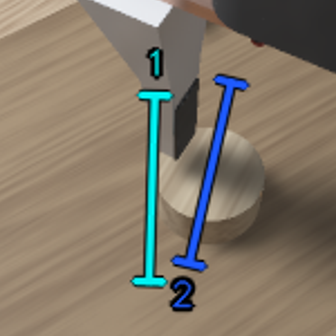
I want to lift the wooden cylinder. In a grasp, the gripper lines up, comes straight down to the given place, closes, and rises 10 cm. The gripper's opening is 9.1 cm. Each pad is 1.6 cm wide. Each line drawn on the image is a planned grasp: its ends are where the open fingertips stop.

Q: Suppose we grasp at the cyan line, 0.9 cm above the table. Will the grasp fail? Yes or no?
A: Yes
